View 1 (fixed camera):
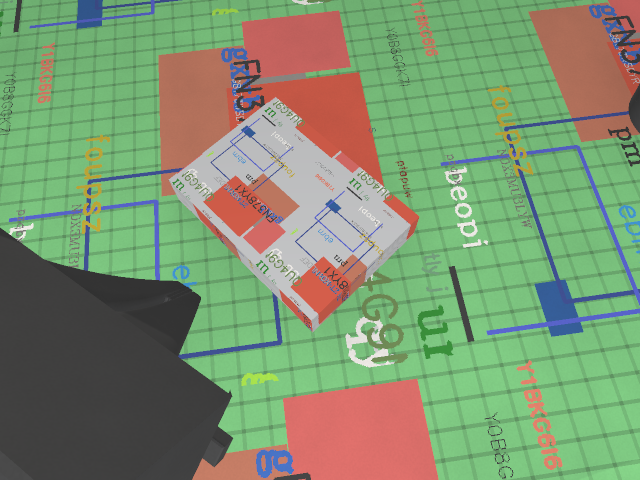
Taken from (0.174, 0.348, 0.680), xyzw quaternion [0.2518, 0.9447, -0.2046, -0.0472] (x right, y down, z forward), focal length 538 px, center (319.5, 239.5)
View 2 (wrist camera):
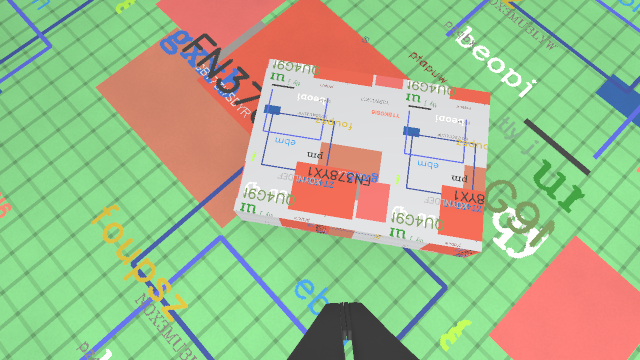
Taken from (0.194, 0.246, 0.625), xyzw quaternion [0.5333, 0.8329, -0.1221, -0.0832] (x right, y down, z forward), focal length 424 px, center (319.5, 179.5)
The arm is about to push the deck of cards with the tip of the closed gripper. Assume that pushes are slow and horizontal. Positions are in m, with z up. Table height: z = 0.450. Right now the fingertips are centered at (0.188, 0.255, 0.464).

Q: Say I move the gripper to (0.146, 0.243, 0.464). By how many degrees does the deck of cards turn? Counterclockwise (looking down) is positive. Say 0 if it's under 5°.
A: 0

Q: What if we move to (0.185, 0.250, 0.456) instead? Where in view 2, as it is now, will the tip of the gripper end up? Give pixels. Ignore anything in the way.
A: (334, 293)
